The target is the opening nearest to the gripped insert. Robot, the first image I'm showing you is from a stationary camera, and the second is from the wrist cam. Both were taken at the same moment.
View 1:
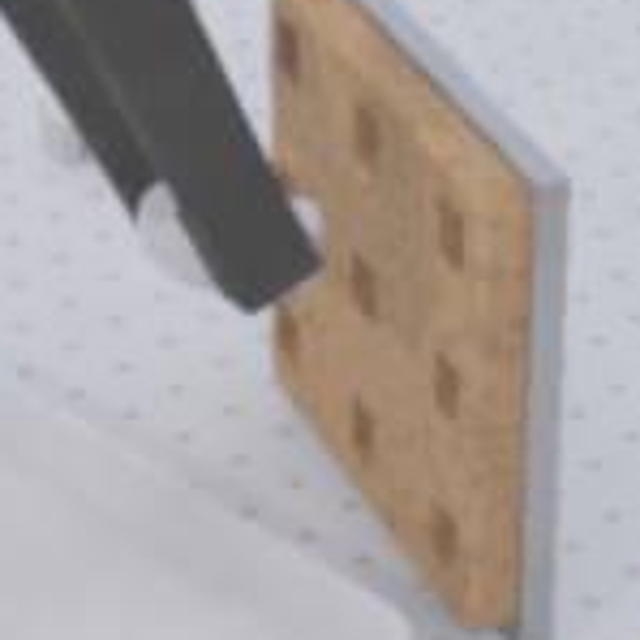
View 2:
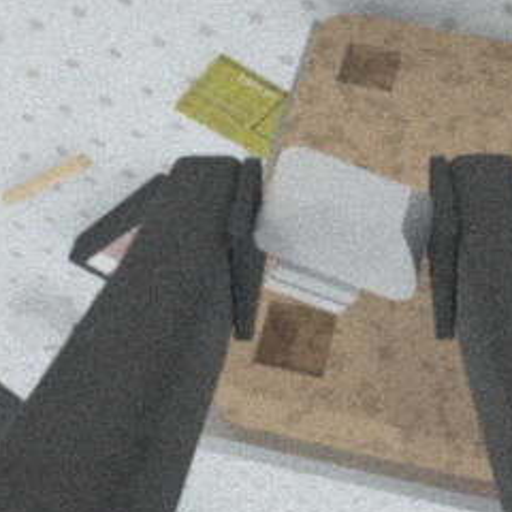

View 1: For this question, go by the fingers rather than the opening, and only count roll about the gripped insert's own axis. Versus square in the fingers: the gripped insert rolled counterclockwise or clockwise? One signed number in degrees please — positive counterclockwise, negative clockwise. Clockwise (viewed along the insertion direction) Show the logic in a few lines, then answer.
Across its tip, its midline runs from [306, 272] to [319, 218]
Square in the fingers, that would run from [307, 275] to [317, 215]
So it's rolled about 17° clockwise
=> -17
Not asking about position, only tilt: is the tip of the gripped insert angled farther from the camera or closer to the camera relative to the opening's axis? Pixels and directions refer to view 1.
Closer
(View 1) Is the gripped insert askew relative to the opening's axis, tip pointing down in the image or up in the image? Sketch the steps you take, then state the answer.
Tip at [312, 245]
20 mm back along its center line: [190, 228]
If it were straight, that would be at [194, 265]
The difference has a component of 37.3 px up in the image
At about 6.33 px/mm, that's 37.3 / 6.33 = 5.9 mm
Its back end leans asin(5.9 / 20) = 17° that way, so its tip points down in the image
=> Down
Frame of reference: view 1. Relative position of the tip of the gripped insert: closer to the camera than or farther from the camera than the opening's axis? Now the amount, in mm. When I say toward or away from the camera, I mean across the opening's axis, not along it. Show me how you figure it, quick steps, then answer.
View 1: tip at [312, 245], opening at [451, 233]
View 2: tip at [313, 264], opening at [296, 338]
Let g be the gap along the axis, d the offset away from view 1's camera, and s the offset downward in view 1
s ≈ -1.8 mm
In view 1 it looks 22.3 mm out along the axis: 0.94 g + 0.35 d = 22.3
In view 2 it looks 1.9 mm across the axis (right is positive): 0.96 d - 0.29 s = 1.9
Solving: g = 23.2 mm, d = 1.4 mm
=> 1.4 mm farther
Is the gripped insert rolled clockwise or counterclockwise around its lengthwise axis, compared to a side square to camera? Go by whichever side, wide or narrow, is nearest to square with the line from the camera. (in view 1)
Clockwise
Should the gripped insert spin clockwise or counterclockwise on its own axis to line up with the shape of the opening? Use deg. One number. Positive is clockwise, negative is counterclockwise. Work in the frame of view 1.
-3
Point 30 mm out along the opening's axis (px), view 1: [277, 262]
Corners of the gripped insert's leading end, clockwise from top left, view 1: [315, 203], [322, 232], [309, 287], [303, 257]
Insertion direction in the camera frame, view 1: [0.91, -0.17, 0.39]
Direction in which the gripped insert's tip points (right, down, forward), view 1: [0.95, 0.13, 0.27]
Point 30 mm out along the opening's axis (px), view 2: [299, 228]
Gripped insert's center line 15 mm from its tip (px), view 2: [340, 230]
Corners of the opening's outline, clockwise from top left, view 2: [270, 299], [338, 314], [322, 378], [251, 362]
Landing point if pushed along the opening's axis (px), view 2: [308, 345]
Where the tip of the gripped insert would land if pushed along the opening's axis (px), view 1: [446, 223]
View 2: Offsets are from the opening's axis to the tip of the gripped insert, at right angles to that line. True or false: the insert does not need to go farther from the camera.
False
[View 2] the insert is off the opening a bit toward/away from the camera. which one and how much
toward, 1.2 mm
